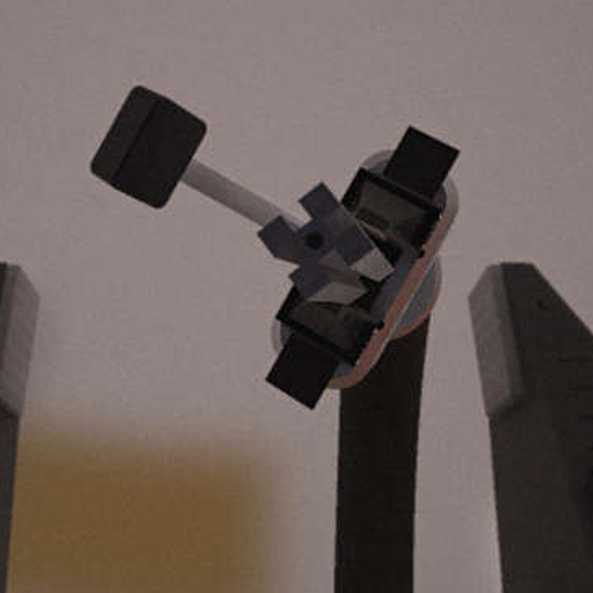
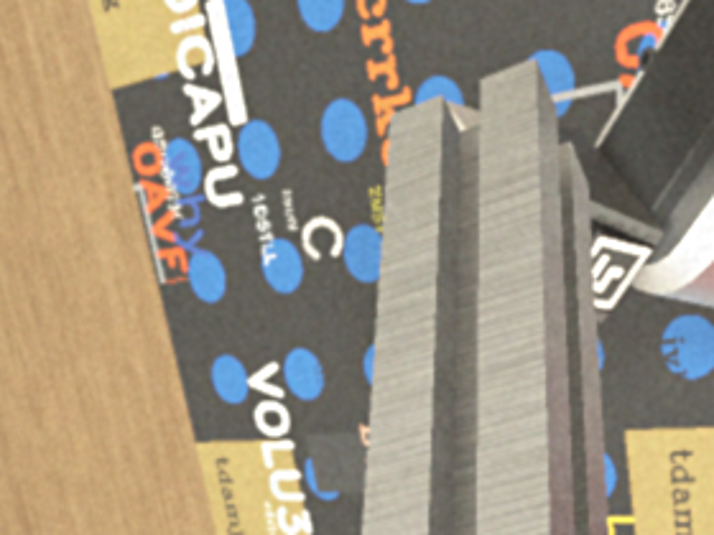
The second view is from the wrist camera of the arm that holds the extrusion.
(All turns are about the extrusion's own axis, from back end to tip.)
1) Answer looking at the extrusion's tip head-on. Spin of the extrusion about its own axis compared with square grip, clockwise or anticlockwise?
Clockwise
